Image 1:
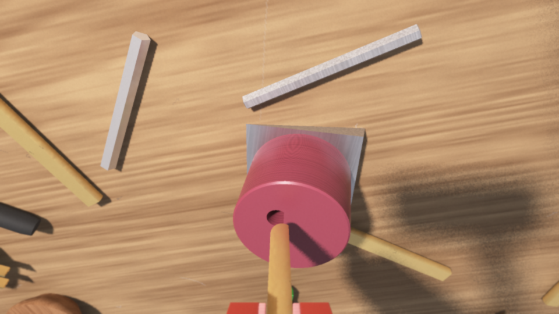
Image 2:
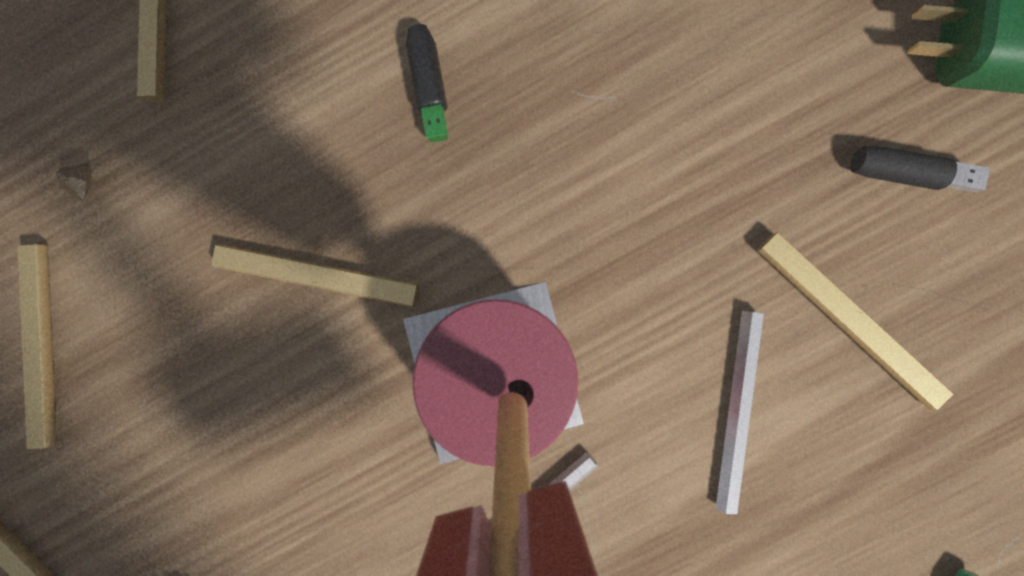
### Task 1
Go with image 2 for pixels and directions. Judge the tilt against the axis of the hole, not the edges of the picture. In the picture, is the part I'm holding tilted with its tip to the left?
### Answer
No

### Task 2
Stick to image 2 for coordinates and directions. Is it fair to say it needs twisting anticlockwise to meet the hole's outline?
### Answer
No

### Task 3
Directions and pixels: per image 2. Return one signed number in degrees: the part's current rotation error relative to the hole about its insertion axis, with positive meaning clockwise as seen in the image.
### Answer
-3

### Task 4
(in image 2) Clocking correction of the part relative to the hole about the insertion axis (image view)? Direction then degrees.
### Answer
CW 3 deg

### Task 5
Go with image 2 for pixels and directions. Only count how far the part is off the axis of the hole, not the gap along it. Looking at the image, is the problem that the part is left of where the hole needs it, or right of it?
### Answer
It's left of it.

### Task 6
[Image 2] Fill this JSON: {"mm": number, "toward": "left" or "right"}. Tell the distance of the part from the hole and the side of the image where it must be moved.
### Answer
{"mm": 3.0, "toward": "right"}

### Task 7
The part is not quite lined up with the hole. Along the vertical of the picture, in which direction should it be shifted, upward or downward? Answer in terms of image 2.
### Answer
Upward

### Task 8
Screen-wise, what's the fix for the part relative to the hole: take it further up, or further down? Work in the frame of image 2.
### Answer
Take it further up on the screen.

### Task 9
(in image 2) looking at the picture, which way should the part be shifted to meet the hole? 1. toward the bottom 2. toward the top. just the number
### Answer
2

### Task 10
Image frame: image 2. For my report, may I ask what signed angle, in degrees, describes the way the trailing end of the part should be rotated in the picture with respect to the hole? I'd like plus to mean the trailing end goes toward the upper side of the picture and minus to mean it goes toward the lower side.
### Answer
+20°

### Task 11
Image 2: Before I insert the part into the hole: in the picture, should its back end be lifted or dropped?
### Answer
Lifted

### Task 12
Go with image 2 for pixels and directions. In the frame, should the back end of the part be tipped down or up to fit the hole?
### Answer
up
